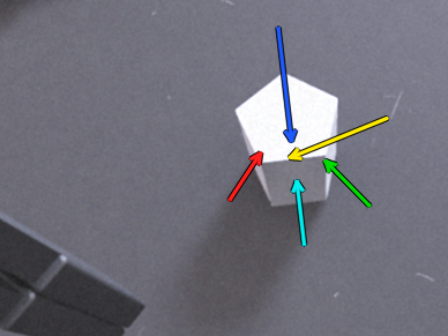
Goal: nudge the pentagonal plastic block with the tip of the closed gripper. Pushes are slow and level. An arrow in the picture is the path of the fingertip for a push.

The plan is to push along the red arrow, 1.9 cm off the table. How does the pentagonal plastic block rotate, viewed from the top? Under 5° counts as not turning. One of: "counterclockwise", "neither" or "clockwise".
clockwise
